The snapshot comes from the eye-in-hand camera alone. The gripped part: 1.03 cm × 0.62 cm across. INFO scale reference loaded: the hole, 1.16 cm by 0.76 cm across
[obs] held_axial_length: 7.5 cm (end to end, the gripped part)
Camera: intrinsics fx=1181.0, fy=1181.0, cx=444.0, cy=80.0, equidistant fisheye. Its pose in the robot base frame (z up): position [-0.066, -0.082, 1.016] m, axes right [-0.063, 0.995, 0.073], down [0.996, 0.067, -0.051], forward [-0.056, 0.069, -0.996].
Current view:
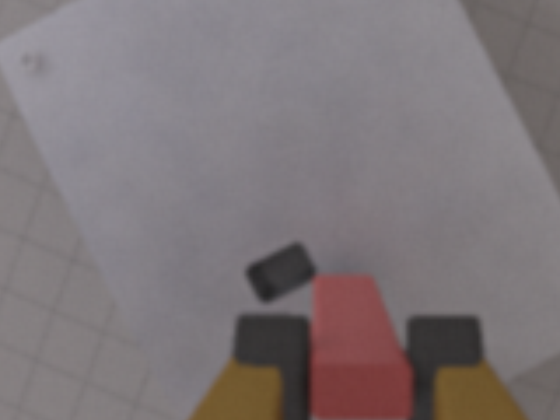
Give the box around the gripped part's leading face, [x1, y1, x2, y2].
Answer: [313, 275, 375, 312]
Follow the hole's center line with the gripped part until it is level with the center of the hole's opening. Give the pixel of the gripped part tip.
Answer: (345, 287)
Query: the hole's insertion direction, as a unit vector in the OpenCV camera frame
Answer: [-0.07, 0.05, 1.00]
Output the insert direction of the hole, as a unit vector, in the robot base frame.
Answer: [0.00, 0.00, -1.00]
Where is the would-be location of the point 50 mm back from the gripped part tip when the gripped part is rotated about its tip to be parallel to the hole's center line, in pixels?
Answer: (340, 345)
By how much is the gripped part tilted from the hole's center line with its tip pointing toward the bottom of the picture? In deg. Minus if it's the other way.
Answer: -0.5
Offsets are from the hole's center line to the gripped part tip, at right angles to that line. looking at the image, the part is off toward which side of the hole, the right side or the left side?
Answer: the right side
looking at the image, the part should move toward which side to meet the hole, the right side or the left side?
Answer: the left side
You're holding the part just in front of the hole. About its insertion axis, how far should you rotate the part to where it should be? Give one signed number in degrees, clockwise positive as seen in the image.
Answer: -27.8°
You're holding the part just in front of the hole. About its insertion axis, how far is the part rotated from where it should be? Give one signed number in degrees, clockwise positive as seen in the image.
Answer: +27.8°
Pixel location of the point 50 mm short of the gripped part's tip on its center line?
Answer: (354, 349)
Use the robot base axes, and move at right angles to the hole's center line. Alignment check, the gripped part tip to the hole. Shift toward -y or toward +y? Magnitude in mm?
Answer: -y, 11.1 mm
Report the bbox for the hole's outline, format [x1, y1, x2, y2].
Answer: [241, 238, 321, 307]
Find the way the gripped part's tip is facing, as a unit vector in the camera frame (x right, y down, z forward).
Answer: [-0.11, 0.04, 0.99]
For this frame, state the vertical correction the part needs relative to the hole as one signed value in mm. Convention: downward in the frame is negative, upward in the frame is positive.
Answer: +2.5 mm
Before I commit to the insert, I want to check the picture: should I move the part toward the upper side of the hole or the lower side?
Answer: Move it toward the upper side in the picture.
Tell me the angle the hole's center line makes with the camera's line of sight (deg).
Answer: 7.4 degrees
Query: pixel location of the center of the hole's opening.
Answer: (281, 273)
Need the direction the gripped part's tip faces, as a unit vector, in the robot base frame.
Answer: [-0.01, -0.04, -1.00]
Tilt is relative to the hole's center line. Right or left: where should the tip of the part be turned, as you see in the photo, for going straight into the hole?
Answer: right
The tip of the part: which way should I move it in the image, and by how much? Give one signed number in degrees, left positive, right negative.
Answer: -2.0°
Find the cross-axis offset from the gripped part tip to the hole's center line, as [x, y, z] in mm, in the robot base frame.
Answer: [-1.8, -11.1, 0.0]
